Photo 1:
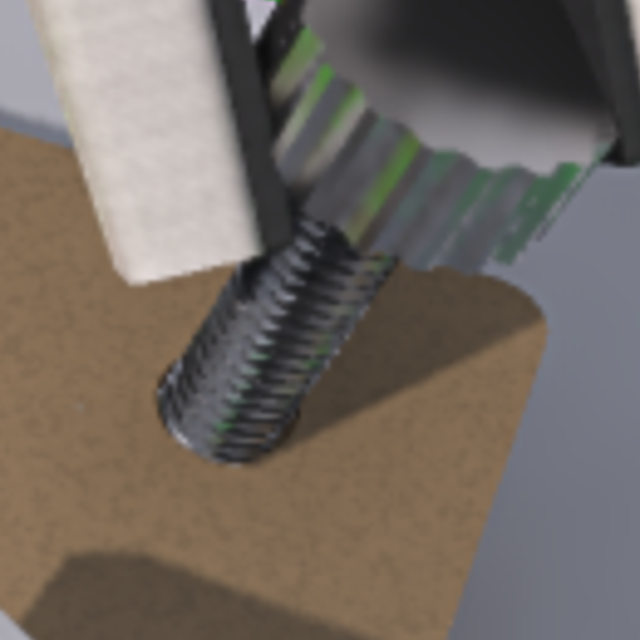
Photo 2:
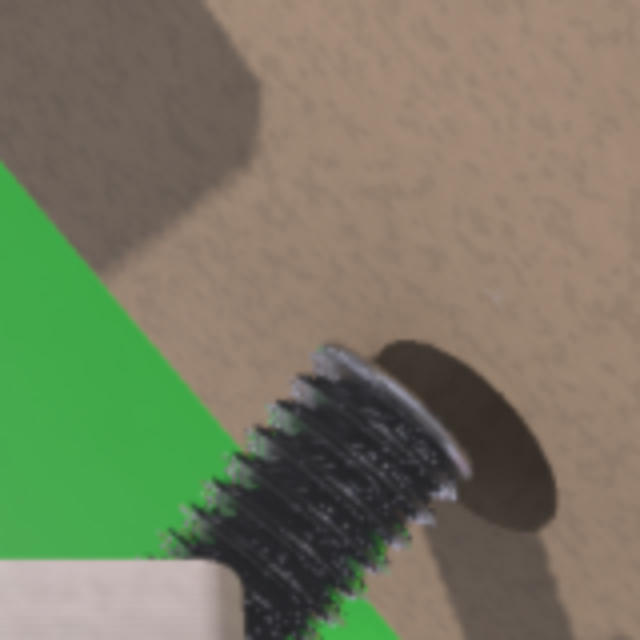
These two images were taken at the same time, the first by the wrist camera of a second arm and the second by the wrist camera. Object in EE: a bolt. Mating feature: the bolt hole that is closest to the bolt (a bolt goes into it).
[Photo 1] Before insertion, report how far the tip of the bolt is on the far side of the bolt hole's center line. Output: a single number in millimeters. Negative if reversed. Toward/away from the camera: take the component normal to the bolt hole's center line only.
-2.5
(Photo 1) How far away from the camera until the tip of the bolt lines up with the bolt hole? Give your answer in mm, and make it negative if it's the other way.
+2.5
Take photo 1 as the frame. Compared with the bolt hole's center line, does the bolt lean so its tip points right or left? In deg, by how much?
Left, 16 deg
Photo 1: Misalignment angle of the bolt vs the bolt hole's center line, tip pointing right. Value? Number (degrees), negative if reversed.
-16
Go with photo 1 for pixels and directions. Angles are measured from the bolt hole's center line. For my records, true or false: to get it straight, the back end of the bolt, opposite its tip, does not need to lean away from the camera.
True
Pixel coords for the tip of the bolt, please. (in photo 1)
[214, 419]
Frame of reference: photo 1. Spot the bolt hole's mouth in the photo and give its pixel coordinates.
[227, 402]
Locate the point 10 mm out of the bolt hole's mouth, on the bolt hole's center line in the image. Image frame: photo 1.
[246, 302]
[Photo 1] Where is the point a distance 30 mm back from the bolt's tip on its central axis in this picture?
[434, 83]
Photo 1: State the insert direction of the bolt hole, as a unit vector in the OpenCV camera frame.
[0.00, 0.58, 0.82]
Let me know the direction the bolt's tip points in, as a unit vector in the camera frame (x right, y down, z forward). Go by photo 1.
[-0.30, 0.58, 0.75]
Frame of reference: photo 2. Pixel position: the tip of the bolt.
[401, 404]
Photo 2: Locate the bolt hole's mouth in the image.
[464, 437]
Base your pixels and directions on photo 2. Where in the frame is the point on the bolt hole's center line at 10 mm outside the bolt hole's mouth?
[283, 604]
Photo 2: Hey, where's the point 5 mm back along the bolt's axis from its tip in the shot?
[314, 504]
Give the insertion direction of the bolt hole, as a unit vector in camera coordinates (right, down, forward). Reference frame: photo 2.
[0.72, -0.66, 0.21]
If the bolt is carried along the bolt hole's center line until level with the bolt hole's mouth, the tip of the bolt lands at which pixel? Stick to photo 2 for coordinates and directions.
[423, 384]
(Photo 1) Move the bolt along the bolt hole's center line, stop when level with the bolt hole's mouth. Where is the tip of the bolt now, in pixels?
[212, 431]
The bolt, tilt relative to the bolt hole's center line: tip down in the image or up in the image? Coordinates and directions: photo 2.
Up
